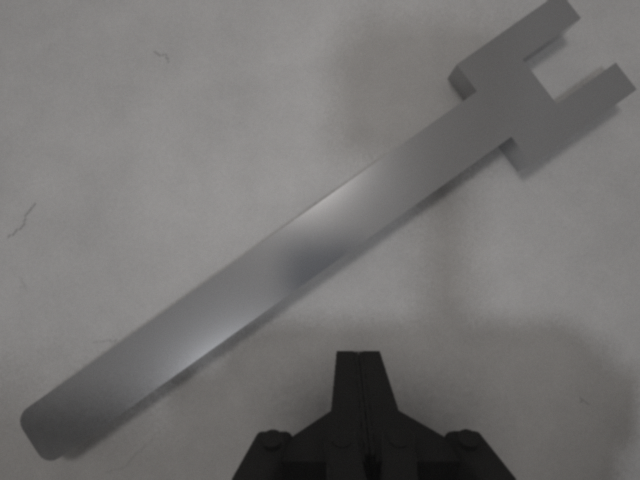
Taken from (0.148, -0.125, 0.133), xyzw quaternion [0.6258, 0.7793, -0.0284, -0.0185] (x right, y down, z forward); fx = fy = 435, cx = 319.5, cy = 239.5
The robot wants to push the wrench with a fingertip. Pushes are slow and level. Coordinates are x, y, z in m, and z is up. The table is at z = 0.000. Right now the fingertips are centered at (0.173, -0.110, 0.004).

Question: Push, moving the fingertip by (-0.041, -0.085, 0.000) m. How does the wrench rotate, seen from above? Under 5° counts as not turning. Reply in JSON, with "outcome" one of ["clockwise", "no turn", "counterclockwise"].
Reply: {"outcome": "clockwise"}
